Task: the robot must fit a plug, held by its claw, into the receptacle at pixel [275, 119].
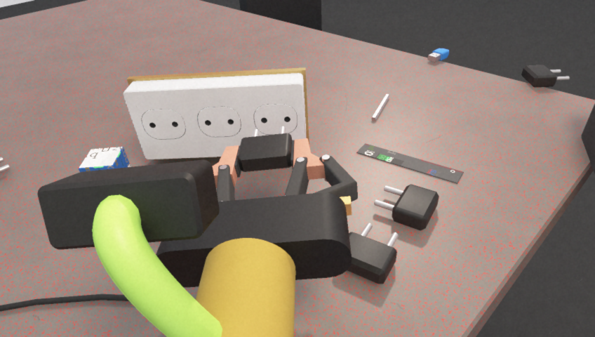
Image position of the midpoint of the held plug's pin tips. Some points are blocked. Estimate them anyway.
(269, 130)

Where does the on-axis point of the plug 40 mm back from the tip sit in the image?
(264, 163)

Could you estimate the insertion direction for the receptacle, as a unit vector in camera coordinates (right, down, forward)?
[0.02, -0.59, 0.80]

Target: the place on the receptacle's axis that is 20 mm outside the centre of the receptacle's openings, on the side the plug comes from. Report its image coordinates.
(274, 132)

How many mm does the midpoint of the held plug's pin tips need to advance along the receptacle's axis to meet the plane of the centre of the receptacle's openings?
44.0 mm

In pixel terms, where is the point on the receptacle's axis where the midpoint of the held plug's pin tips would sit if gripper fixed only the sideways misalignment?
(271, 149)

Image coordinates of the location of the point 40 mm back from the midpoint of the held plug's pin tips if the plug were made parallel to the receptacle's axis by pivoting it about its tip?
(264, 163)

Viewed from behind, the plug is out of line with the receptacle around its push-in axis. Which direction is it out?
Counterclockwise

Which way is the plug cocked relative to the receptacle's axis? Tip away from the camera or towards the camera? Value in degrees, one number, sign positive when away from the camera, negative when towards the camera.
0.0

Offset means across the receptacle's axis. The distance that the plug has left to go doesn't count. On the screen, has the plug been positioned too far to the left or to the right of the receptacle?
It has been positioned too far to the left.

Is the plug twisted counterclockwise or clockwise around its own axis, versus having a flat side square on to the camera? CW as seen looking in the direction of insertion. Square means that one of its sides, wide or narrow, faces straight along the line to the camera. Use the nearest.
Counterclockwise

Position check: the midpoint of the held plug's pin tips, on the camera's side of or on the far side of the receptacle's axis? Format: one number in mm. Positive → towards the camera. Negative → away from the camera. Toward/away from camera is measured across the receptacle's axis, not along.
16.4

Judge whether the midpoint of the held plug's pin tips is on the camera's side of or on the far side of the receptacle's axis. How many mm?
Camera's side, 16.4 mm

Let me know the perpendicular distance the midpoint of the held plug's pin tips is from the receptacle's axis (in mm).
16.8 mm
